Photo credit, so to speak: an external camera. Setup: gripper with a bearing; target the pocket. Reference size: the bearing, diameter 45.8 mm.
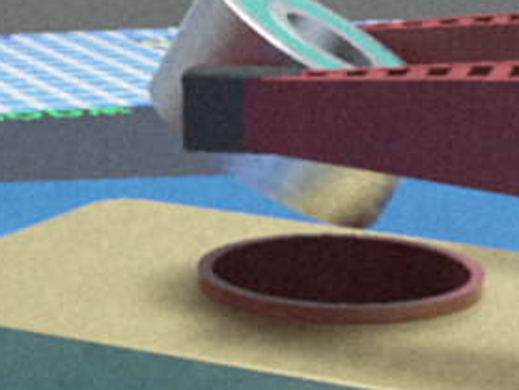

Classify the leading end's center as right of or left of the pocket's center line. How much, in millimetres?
Left, 13.9 mm

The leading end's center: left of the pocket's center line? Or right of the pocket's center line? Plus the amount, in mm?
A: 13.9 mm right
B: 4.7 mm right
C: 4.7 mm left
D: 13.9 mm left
D

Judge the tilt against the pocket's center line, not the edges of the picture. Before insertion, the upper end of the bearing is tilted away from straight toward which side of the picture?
Right

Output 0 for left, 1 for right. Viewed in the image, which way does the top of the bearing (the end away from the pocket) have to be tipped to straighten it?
0

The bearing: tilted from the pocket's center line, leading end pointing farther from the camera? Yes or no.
Yes
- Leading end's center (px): (264, 151)
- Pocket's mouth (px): (341, 267)
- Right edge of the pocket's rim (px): (470, 271)
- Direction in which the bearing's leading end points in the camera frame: [-0.52, 0.77, 0.37]
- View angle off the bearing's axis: 74.2°
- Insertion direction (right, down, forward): [-0.03, 0.94, 0.34]
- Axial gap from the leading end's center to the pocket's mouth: 20.7 mm
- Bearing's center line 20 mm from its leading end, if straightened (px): (266, 33)
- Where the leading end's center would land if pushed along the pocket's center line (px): (262, 267)
